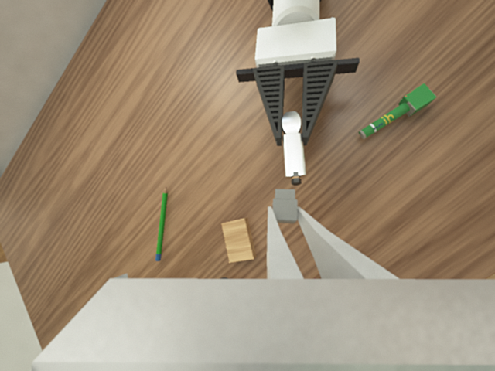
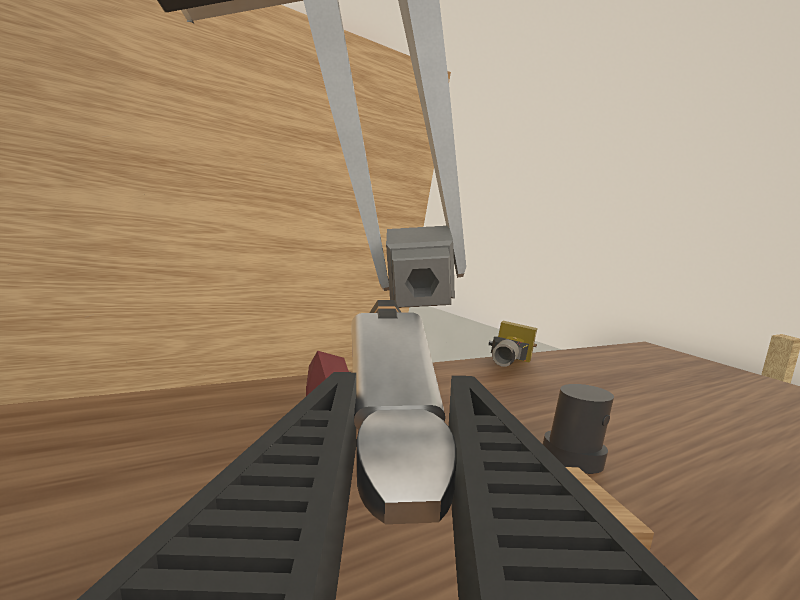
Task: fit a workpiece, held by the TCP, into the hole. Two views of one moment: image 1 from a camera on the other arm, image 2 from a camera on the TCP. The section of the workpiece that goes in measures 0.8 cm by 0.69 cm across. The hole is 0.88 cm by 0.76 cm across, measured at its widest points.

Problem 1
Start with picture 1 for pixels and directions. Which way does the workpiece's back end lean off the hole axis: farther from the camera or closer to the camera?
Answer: farther
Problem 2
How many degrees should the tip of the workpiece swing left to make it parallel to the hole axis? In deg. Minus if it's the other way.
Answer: 5
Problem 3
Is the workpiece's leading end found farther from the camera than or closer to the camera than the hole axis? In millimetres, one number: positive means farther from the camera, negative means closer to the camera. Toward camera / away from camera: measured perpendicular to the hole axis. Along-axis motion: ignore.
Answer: 5
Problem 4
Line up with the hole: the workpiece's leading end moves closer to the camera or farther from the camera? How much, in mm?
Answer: 5 mm closer
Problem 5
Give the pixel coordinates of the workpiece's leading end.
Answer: (296, 184)
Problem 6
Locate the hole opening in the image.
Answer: (284, 191)
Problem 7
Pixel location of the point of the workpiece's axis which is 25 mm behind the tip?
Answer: (294, 156)
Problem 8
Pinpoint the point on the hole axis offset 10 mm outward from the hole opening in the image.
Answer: (284, 179)
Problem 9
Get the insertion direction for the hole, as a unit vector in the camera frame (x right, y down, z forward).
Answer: [-0.06, 0.96, -0.27]
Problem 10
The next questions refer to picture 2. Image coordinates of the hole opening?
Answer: (422, 282)
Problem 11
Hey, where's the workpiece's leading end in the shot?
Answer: (385, 312)
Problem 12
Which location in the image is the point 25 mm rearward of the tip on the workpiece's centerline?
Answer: (392, 364)
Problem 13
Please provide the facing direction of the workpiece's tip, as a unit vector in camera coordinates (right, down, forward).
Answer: [-0.08, -0.42, 0.90]
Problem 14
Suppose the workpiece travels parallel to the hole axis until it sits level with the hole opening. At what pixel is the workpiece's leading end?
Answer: (385, 300)
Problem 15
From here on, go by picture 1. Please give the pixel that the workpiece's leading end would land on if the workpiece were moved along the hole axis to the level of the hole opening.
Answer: (296, 192)
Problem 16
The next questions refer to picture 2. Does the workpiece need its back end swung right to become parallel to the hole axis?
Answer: no
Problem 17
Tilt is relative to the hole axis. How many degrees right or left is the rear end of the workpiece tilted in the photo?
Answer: 4° right.
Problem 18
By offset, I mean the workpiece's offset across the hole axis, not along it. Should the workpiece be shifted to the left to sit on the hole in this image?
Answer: No
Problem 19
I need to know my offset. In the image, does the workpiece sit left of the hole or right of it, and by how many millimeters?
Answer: Left of it, 9 mm
